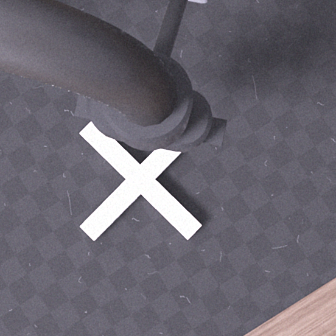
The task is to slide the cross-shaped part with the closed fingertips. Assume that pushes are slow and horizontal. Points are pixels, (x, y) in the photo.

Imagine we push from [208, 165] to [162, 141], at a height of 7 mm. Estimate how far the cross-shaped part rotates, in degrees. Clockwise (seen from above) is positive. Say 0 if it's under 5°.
-21
